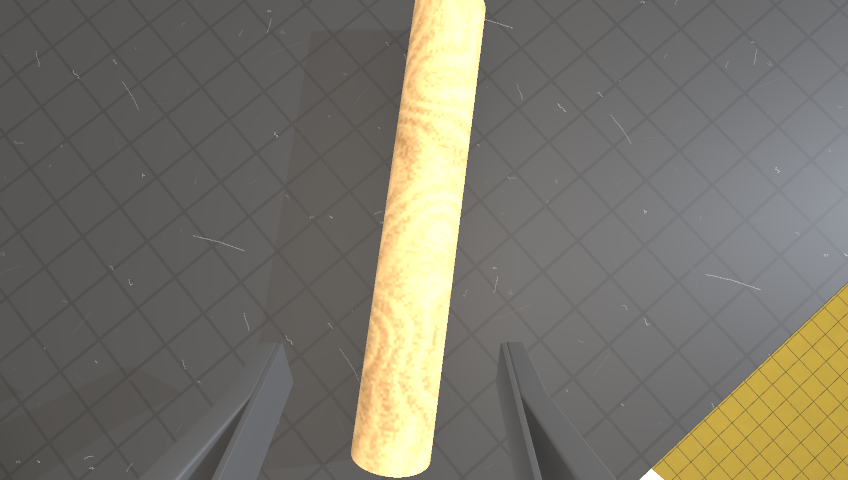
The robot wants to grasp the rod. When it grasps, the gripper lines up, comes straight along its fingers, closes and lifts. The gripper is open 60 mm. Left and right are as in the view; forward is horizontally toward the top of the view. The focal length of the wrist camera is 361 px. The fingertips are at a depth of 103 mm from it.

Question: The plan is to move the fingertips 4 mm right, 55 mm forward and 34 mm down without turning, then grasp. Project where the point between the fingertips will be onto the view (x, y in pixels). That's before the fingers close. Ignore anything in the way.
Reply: [412, 199]

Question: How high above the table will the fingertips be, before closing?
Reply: 38 mm

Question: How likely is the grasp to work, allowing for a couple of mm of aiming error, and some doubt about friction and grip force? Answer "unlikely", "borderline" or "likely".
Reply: unlikely
